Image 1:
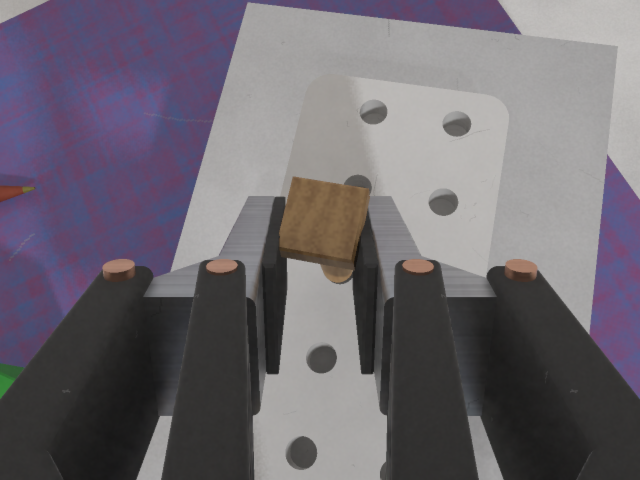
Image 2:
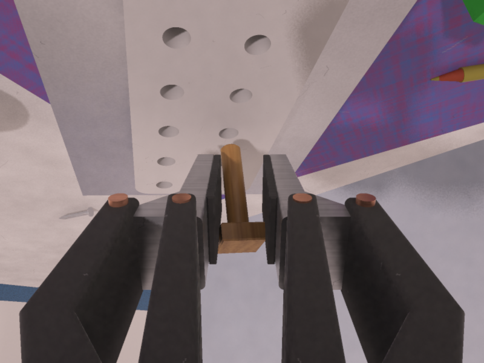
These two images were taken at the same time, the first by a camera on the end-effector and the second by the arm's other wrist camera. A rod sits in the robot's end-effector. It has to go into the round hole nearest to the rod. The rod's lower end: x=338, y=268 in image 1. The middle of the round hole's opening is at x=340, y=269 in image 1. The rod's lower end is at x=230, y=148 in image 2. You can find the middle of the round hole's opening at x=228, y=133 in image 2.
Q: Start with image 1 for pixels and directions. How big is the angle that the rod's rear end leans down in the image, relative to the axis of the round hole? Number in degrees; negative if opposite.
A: 0.2
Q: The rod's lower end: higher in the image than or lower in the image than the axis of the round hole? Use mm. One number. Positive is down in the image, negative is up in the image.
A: 1.5
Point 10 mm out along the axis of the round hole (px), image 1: x=336, y=258
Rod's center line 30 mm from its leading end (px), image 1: x=325, y=228
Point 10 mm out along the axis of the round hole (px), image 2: x=231, y=157
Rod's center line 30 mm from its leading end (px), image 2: x=238, y=228
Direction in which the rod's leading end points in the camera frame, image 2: [-0.10, -0.89, 0.44]
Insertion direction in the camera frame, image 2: [-0.10, -0.90, 0.43]
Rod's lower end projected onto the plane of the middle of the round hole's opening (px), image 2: x=228, y=131
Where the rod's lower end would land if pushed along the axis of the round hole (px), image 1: x=340, y=275
